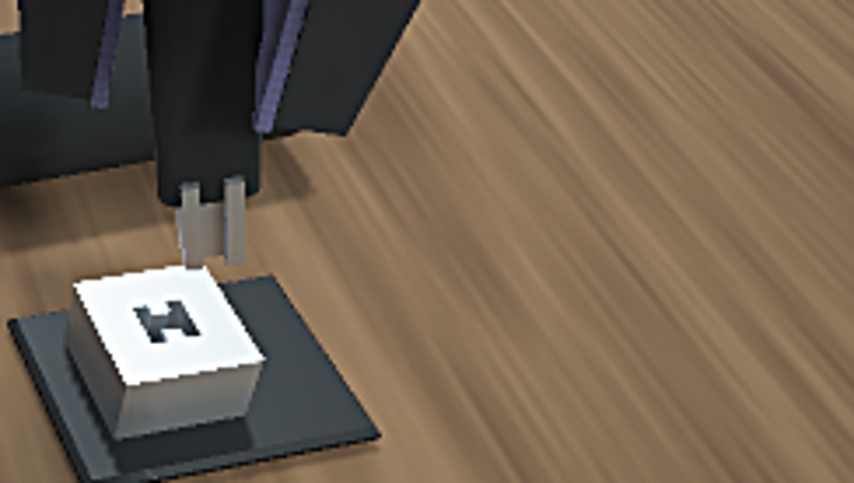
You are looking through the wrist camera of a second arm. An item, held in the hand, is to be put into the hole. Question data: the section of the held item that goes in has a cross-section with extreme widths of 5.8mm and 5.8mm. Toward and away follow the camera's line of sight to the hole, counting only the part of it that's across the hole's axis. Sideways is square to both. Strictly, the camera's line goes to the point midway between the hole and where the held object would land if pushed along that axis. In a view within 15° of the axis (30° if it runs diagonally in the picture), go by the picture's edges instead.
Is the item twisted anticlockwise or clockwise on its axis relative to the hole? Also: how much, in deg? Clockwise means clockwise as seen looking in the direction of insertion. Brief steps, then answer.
Across its tip, its midline runs from [181, 252] to [239, 245]
Matched to the hole, that would run from [183, 258] to [237, 240]
So it's rolled about 16° clockwise
Answer: 16 degrees clockwise
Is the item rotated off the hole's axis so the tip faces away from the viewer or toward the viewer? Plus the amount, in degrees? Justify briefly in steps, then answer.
If it were straight, the item would be seen about 50° from end-on
It's seen about 44° from end-on
Its rear end leans 50 - 44 = 6° toward the viewer, so its tip points away from the viewer
Answer: 6 degrees away
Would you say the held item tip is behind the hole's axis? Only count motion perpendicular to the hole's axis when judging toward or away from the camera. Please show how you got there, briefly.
Tip at [210, 249], hole at [166, 321]
Gap along the axis ≈ 17.4 mm
Pushed straight in, it lands at [178, 364]
Its miss has a component of 38.6 px toward the viewer
Scale that way ≈ 6.21 px/mm
Offset = 38.6 / 6.21 = 6.2 mm
Answer: No
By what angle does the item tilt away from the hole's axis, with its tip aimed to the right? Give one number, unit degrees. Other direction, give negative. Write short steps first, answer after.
Tip at [210, 249]
20 mm back along its center line: [206, 98]
If it were straight, that would be at [255, 88]
The difference has a component of 45.0 px to the left
At about 11.23 px/mm, that's 45.0 / 11.23 = 4.0 mm
Its rear end leans asin(4.0 / 20) = 12° that way, so its tip points to the right
Answer: 12
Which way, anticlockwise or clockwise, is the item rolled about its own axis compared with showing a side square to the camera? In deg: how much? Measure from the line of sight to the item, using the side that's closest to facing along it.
7 degrees anticlockwise
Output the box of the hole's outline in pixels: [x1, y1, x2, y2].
[133, 300, 199, 342]
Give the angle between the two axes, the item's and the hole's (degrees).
13
